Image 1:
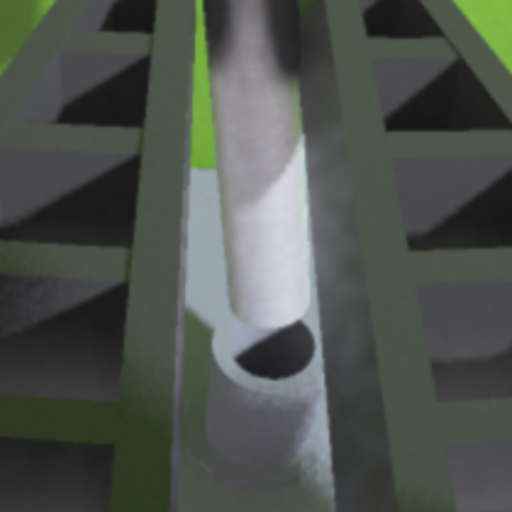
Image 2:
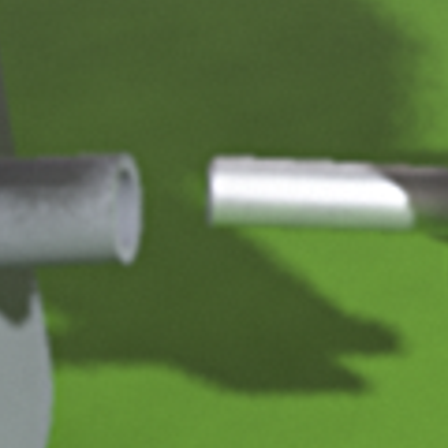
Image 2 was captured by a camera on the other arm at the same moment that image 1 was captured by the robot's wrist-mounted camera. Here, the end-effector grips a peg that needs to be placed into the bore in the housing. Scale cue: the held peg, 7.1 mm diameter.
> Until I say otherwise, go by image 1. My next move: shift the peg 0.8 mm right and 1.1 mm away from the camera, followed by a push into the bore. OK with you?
Not yet. Tilt the peg's tail end 8° right and 8° toward the camera, pivoting on its leading end. Then make that move, and slide it straight in.
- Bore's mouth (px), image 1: (272, 344)
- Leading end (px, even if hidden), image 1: (269, 304)
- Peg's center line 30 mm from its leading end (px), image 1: (252, 24)
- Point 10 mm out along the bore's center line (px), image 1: (281, 284)
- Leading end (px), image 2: (208, 191)
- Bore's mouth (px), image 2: (126, 208)
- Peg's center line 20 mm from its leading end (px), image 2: (402, 199)
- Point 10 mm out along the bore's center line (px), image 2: (224, 203)
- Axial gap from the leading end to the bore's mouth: 8.3 mm
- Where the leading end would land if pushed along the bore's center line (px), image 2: (127, 195)
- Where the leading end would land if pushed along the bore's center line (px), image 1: (262, 352)
